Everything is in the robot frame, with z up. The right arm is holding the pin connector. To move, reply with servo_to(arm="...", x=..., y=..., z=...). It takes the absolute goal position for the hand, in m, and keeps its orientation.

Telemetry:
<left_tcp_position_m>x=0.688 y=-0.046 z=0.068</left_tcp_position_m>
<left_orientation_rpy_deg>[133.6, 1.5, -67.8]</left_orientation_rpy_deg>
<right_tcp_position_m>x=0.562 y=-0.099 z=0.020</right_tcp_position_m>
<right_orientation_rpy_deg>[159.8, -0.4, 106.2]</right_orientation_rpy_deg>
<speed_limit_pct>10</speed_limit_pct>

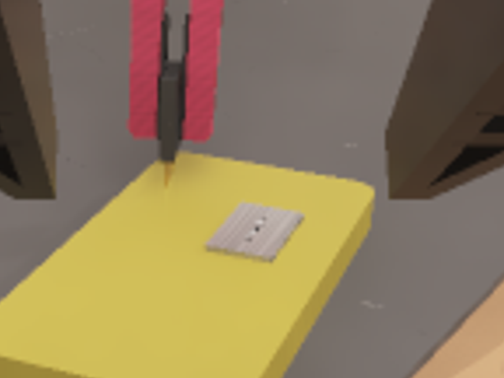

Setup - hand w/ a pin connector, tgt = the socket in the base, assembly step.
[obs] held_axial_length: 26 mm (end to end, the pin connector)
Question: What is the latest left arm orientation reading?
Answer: [133.6, 1.5, -67.8]
